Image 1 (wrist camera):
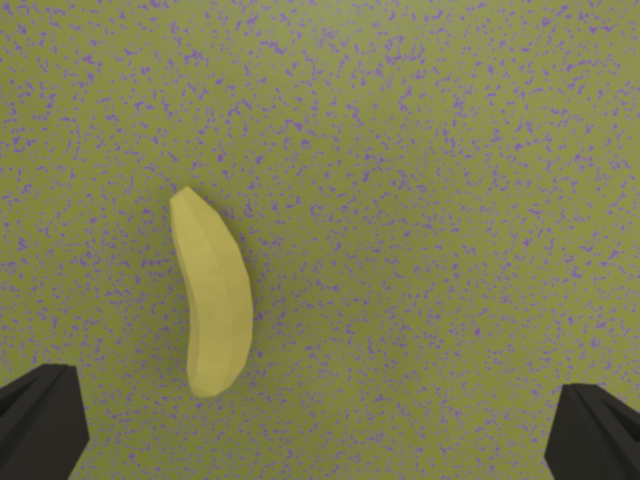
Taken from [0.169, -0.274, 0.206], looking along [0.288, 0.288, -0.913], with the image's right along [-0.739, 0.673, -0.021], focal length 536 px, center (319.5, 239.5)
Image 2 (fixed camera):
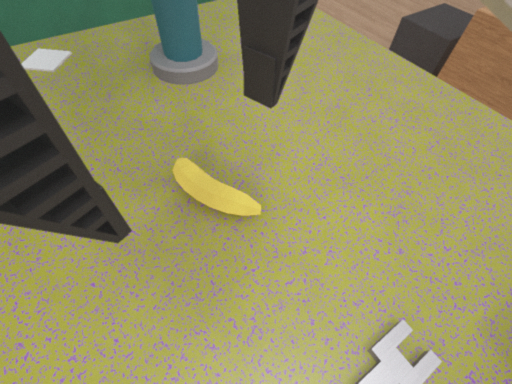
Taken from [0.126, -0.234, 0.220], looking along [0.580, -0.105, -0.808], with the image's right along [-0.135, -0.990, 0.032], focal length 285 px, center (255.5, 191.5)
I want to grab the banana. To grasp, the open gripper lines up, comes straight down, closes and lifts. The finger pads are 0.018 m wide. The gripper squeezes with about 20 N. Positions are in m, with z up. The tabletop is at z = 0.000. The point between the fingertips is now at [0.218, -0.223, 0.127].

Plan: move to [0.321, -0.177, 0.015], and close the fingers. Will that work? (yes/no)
no

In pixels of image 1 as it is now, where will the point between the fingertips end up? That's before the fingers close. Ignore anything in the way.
[226, 414]

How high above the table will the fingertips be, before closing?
0.015 m

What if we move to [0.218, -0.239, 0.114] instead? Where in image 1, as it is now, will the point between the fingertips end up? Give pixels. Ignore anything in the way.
[266, 320]

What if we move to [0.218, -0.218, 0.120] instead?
[334, 401]

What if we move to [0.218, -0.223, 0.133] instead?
[316, 434]

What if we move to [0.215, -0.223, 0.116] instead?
[332, 364]

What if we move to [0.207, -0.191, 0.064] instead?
[421, 311]

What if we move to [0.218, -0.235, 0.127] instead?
[274, 373]

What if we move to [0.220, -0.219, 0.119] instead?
[325, 400]
